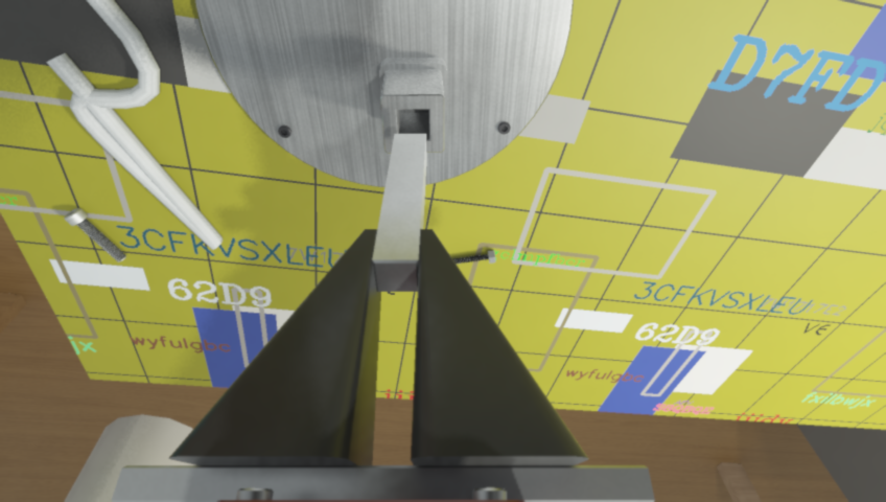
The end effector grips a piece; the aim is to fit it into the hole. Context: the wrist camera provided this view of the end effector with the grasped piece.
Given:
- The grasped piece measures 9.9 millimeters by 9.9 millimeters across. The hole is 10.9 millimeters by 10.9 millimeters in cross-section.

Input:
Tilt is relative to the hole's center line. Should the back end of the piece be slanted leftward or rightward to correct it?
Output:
It should be slanted rightward.
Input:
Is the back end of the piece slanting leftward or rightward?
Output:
It slants leftward.
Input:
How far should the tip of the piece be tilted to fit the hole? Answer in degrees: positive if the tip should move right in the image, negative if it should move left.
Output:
-2.0°
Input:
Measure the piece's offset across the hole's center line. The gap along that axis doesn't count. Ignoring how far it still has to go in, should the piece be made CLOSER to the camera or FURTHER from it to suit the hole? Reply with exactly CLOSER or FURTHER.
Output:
CLOSER
